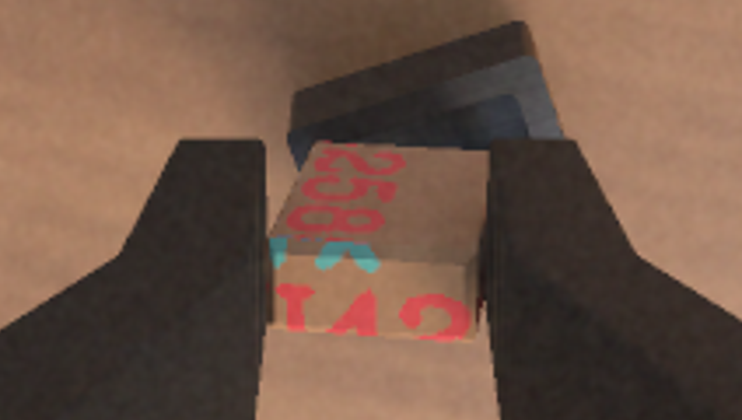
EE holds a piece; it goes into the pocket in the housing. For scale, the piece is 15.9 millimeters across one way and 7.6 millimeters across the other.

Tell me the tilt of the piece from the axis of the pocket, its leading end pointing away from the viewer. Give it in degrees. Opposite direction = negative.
1

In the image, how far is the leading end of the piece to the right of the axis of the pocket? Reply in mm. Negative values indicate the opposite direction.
-2.4

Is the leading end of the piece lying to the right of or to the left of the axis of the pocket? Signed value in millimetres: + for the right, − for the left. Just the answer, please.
-2.4

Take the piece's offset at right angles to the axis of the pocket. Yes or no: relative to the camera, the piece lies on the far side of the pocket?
Yes

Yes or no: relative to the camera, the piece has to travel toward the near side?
Yes

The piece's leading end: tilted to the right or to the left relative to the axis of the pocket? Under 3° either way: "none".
right

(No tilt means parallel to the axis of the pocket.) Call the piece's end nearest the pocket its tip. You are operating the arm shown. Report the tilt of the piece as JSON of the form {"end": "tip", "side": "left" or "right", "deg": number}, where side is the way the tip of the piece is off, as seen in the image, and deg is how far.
{"end": "tip", "side": "right", "deg": 9}

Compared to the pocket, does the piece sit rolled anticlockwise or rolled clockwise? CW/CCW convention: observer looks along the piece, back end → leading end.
clockwise

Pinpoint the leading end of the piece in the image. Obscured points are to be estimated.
(407, 184)

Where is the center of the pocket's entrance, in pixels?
(434, 166)

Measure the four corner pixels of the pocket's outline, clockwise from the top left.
(322, 150), (514, 90), (545, 181), (356, 240)

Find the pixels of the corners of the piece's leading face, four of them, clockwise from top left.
(322, 145), (494, 154), (492, 223), (322, 213)

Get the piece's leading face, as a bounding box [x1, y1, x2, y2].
[322, 145, 494, 223]

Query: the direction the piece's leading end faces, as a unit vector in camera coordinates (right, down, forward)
[0.15, -0.36, 0.92]

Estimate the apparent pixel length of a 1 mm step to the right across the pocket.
11.7

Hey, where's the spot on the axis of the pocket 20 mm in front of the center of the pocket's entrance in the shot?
(442, 265)

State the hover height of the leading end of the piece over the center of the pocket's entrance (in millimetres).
2.0 mm

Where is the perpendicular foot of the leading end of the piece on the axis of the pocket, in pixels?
(435, 175)

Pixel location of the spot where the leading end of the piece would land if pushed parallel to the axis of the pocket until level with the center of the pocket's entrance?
(406, 175)
